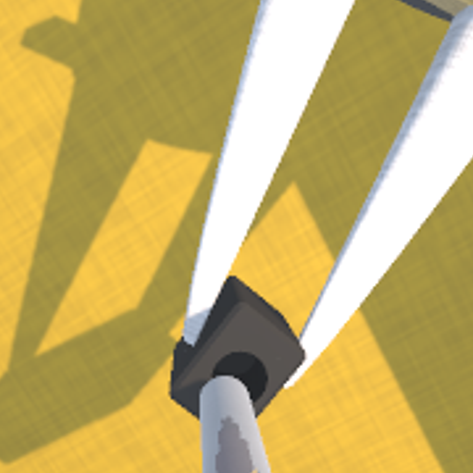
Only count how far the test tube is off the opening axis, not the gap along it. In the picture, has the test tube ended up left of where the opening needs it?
Yes
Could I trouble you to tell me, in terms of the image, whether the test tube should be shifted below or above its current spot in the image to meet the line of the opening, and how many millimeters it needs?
Above, 4 mm
